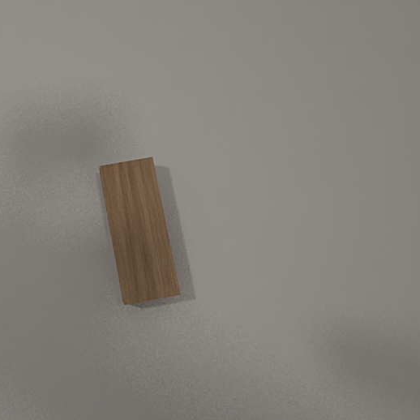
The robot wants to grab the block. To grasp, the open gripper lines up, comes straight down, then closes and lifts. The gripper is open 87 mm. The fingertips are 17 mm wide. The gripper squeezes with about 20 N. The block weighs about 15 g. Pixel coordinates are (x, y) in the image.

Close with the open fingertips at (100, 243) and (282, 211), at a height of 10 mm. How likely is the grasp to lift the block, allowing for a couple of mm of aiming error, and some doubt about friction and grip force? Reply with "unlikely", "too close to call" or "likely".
likely
